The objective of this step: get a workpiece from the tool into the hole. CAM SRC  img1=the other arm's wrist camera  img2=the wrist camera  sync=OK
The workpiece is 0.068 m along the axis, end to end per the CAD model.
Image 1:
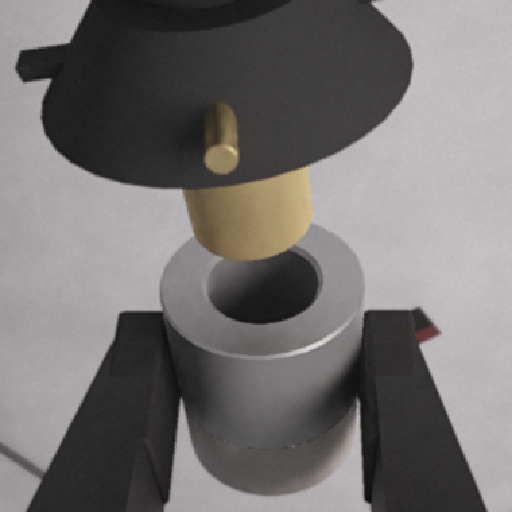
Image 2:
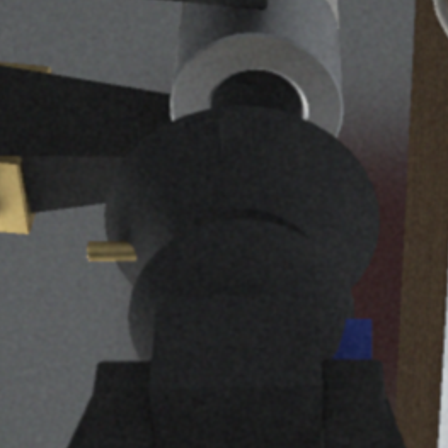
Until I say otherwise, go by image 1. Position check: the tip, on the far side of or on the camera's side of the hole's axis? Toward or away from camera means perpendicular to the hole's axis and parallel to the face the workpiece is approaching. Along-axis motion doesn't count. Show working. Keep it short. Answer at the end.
Image 1: tip at (253, 222), hole at (262, 279)
Image 2: tip at (243, 155), hole at (257, 113)
Let g be the gap along the axis, d the offset away from image 1's camera, and s the offset to the right in image 1
s ≈ -0.6 mm
In image 1 it looks 7.6 mm out along the axis: 0.73 g + 0.69 d = 7.6
In image 2 it looks -2.0 mm across the axis (right is positive): 1.0 d + 0.07 s = -2.0
Solving: g = 12.3 mm, d = -2.0 mm
So: Camera's side
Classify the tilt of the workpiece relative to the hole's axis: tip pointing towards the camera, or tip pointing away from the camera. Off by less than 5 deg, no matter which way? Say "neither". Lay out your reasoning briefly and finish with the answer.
If it were straight, the workpiece would be seen about 51° from end-on
It's seen about 52° from end-on
Its rear end leans 52 - 51 = 1° away from the camera, so its tip points towards the camera
So: neither
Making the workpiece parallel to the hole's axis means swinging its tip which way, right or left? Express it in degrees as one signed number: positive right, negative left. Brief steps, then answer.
Tip at (253, 222)
20 mm back along its center line: (226, 80)
If it were straight, that would be at (241, 81)
The difference has a component of 15.4 px left
At about 8.96 px/mm, that's 15.4 / 8.96 = 1.7 mm
Its rear end leans asin(1.7 / 20) = 5° that way, so its tip points right
So: -5
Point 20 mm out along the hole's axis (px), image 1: (253, 163)
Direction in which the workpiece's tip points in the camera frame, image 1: [0.11, 0.63, 0.77]
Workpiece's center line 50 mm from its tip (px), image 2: (241, 364)
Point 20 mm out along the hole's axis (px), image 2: (254, 188)
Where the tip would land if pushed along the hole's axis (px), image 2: (245, 110)
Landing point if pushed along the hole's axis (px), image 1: (258, 289)
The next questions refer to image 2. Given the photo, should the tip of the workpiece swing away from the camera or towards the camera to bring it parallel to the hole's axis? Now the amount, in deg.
Towards, 5 deg
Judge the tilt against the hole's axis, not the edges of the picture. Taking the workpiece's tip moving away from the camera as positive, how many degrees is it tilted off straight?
5°
